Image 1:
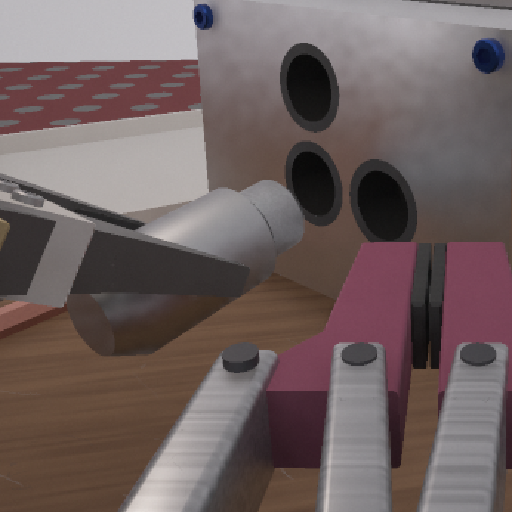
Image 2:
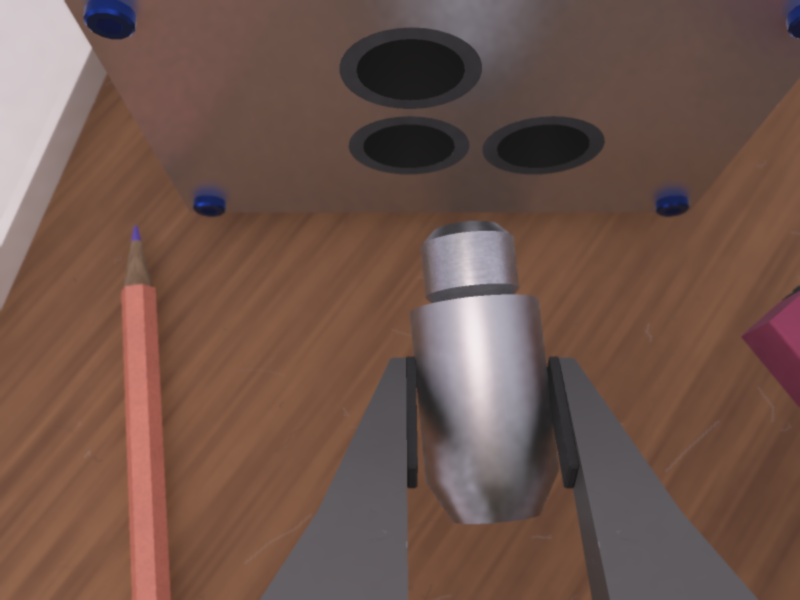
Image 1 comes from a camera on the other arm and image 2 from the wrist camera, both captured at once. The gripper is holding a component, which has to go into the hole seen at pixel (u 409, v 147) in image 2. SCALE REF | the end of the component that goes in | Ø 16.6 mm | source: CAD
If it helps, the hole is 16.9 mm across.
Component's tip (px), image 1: (285, 208)
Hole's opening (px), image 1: (312, 183)
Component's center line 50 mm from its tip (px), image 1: (89, 321)
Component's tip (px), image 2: (465, 229)
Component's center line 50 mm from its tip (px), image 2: (496, 517)
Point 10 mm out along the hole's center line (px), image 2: (409, 196)
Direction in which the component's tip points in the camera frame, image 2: [-0.09, -0.98, 0.16]
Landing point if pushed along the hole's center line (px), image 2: (463, 146)
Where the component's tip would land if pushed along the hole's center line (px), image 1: (339, 190)
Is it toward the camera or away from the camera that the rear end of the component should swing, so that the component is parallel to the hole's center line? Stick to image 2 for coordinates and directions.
Toward
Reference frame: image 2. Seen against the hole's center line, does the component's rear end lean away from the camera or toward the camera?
Away
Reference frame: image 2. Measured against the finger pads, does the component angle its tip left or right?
Left
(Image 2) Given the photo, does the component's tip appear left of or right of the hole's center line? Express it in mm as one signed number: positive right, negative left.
+10.0
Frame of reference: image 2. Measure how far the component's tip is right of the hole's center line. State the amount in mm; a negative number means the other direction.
+10.0
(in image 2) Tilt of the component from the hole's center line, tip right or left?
Left
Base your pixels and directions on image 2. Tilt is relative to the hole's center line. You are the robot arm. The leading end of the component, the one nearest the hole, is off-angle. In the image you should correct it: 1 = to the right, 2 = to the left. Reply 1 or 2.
1
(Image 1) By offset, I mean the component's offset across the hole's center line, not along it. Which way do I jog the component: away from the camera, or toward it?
away
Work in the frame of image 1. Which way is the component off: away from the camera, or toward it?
toward
